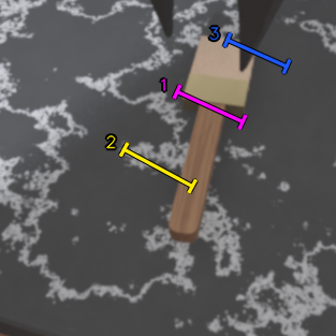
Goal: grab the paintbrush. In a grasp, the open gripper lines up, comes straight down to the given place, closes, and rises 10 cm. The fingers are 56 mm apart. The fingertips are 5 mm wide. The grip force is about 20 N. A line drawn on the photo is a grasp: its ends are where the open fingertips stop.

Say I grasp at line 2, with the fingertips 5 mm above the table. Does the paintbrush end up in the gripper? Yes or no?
No
